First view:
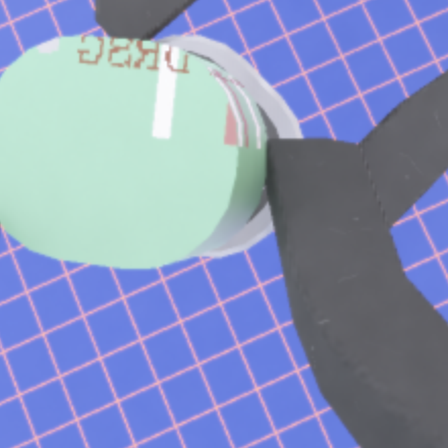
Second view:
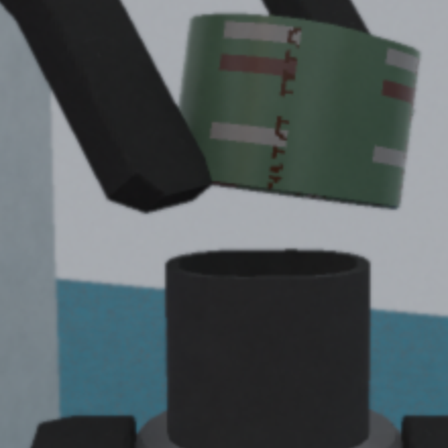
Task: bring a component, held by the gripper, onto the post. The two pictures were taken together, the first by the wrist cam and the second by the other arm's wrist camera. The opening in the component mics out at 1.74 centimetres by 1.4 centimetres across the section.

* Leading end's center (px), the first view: (150, 152)
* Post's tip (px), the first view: (190, 142)
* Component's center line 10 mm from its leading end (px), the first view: (116, 150)
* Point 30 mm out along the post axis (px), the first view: (172, 138)
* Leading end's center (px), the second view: (285, 195)
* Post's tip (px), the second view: (267, 262)
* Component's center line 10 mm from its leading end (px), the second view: (301, 76)
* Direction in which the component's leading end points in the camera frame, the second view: [-0.13, 0.99, 0.02]
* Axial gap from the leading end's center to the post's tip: 5.2 mm
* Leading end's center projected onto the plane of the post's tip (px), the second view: (285, 256)
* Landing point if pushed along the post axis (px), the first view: (154, 152)

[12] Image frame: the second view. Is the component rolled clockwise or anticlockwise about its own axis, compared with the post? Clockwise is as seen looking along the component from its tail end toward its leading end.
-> Anticlockwise

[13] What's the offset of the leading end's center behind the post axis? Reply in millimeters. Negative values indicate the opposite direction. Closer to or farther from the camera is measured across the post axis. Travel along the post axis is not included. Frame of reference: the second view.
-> 2.9

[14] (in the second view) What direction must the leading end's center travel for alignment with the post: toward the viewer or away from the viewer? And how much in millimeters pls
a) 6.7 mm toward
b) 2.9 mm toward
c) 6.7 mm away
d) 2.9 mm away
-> b

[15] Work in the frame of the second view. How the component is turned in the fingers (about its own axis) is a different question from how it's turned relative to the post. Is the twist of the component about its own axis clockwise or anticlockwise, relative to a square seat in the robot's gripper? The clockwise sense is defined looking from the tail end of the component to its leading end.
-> Clockwise

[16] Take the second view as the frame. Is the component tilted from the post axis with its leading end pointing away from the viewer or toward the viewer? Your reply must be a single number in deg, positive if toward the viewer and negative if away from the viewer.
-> 7

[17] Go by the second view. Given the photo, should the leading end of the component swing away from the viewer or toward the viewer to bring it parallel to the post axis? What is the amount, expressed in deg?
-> 7° away

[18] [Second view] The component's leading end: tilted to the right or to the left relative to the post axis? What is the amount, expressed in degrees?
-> 8° left

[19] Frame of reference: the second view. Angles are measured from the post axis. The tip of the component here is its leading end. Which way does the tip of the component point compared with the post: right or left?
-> Left
